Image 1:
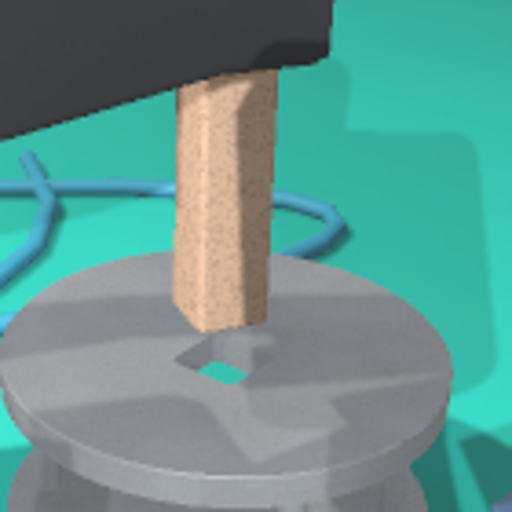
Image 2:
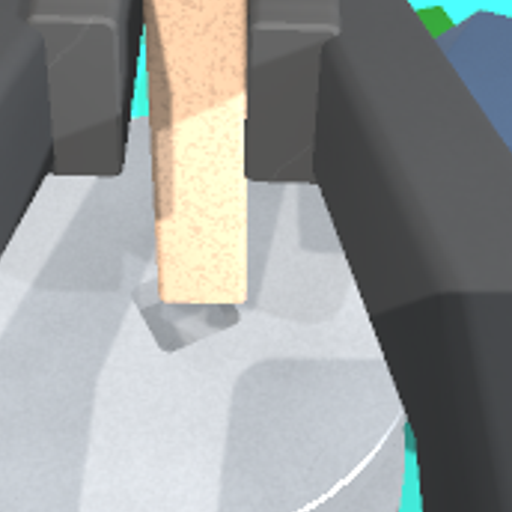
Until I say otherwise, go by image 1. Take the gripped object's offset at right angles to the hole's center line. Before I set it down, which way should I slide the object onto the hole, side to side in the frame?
Right
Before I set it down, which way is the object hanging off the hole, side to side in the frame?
Left
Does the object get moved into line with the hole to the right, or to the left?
right
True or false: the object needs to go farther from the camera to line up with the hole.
True
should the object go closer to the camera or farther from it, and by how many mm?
farther from the camera, 3.9 mm
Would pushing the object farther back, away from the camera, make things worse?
No
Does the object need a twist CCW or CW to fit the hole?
It needs a 29° twist CCW.
